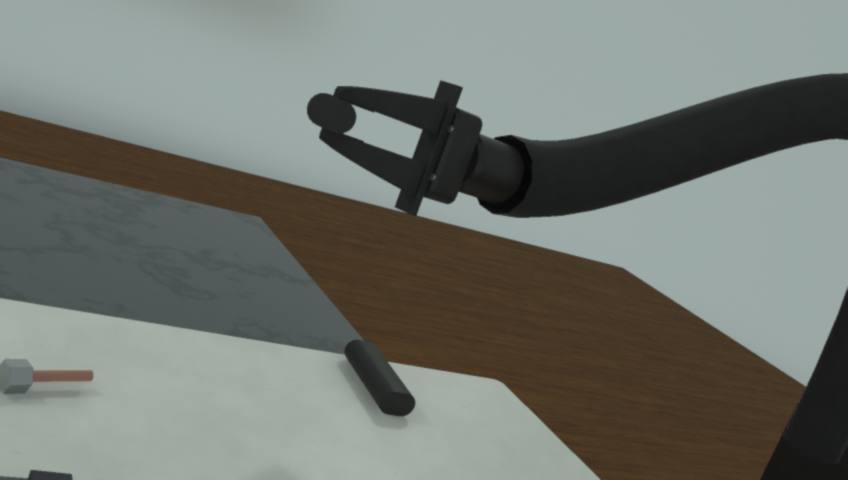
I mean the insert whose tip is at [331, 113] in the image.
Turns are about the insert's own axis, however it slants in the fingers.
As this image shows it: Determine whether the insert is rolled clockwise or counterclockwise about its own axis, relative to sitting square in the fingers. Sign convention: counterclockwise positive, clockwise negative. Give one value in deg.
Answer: -3
